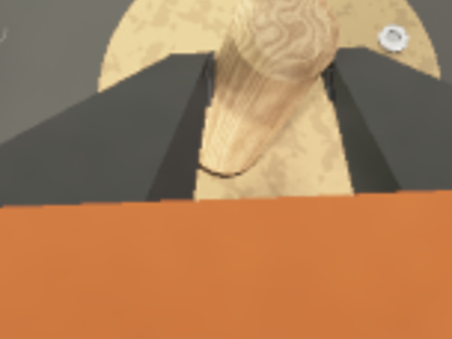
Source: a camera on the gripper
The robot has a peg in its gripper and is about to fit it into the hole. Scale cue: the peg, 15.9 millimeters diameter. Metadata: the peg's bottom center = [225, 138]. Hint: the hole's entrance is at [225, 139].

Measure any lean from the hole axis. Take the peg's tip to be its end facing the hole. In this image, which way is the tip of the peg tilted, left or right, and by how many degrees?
Left, 11 degrees
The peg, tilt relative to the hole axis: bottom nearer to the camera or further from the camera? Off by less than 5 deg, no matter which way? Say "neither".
neither
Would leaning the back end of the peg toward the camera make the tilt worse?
Yes
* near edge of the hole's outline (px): [233, 176]
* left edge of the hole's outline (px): [187, 148]
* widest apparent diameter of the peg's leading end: 57 px
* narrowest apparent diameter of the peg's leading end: 55 px
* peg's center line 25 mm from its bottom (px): [245, 101]
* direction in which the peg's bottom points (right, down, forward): [-0.19, 0.40, 0.90]
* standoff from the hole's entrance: 1 mm
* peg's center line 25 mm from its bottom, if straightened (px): [217, 99]
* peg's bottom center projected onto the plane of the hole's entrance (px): [225, 139]
